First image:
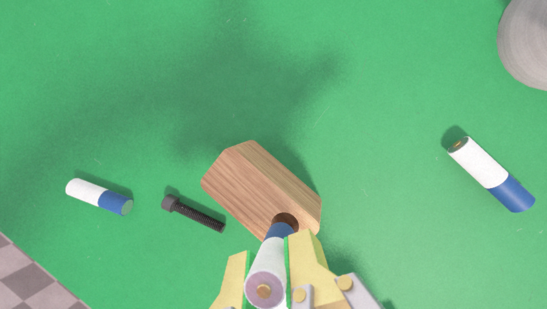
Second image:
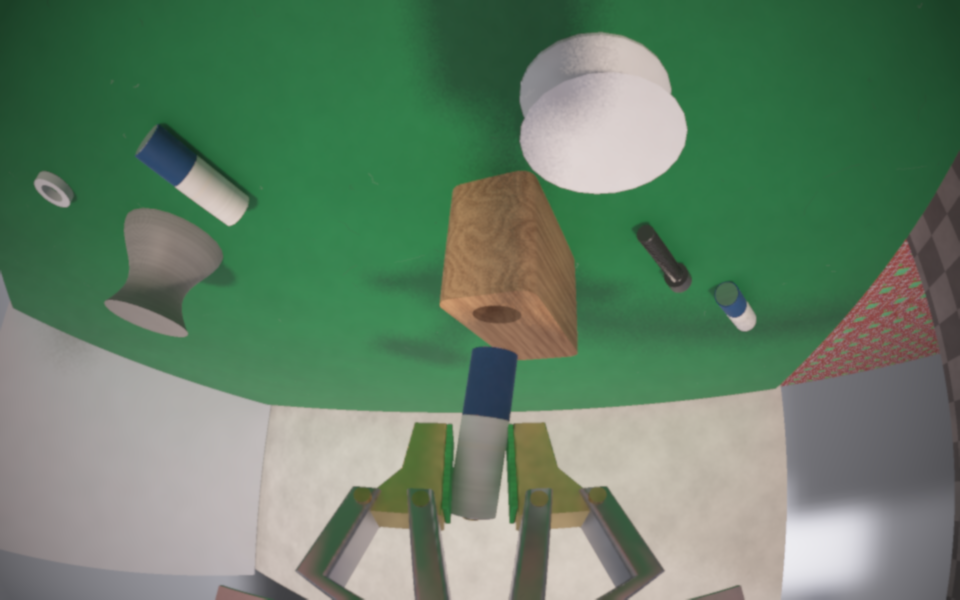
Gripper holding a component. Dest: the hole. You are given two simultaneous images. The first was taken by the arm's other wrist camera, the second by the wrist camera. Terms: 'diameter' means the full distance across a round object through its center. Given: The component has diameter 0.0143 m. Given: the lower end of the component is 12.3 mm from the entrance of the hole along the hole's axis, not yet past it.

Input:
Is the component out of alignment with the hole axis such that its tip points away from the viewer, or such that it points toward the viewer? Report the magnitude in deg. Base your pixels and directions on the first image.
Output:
5° away
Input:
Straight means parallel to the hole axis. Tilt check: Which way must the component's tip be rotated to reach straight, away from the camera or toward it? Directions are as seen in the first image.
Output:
The tip must be rotated 5° toward the camera.
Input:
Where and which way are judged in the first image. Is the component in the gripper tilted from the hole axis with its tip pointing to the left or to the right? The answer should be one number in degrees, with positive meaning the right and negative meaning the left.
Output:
-2
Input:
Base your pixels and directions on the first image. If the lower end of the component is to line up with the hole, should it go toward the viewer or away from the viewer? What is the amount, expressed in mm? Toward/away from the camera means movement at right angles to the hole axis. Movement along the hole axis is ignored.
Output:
0.0 mm
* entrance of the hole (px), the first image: (284, 225)
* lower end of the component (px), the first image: (281, 235)
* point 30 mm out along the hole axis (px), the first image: (274, 252)
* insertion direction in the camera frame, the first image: [0.20, -0.15, 0.97]
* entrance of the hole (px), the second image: (496, 315)
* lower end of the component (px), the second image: (495, 352)
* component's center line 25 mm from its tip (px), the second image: (483, 433)
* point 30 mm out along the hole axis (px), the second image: (492, 409)
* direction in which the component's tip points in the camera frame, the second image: [0.14, -0.92, 0.36]
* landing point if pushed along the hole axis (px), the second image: (496, 314)
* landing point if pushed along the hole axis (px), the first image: (284, 226)
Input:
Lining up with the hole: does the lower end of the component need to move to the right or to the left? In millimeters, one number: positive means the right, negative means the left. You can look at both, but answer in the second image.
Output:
0.0
